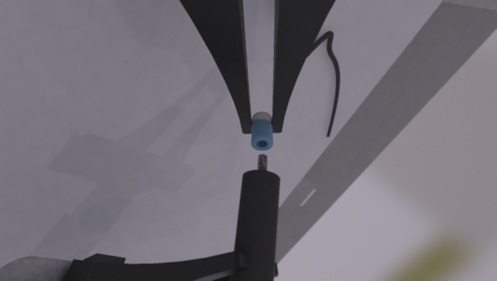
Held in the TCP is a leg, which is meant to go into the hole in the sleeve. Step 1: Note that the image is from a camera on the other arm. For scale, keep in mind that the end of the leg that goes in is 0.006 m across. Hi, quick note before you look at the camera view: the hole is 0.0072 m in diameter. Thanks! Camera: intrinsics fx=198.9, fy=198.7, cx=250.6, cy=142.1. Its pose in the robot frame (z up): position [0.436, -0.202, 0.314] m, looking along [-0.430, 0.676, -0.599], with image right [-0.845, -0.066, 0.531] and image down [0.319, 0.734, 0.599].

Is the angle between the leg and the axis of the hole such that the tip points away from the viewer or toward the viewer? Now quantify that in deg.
Toward, 4.7°
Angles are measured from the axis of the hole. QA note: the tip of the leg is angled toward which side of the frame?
Right
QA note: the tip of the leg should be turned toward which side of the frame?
Left
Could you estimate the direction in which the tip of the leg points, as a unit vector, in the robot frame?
[-0.59, -0.24, -0.77]
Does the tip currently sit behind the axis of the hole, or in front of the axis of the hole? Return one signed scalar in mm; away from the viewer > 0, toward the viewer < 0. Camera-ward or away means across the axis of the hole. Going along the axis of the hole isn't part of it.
-1.1
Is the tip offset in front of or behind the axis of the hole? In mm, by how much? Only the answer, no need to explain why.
In front, 1.1 mm
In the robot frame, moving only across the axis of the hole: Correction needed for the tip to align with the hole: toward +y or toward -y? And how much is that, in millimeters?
+y, 1.1 mm
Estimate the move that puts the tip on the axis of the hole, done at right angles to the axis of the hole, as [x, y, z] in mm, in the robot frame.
[0.2, 1.1, -0.3]
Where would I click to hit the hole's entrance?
x=262, y=144
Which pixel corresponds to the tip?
x=263, y=156
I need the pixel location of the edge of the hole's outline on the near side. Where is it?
x=262, y=140
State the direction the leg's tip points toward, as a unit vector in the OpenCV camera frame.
[0.11, -0.83, 0.55]
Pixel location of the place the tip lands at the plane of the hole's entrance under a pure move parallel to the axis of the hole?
x=262, y=143
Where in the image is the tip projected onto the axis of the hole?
x=262, y=157
